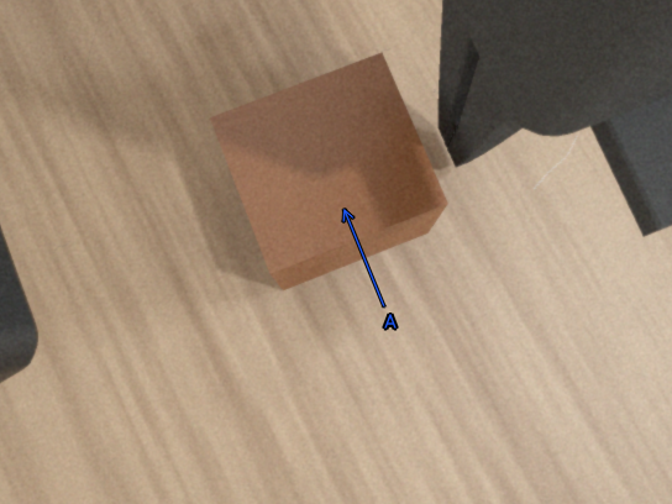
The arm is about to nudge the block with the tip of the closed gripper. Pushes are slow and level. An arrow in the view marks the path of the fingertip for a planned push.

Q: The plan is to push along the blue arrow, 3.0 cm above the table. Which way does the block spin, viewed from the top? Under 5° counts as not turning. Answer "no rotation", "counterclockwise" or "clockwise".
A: no rotation
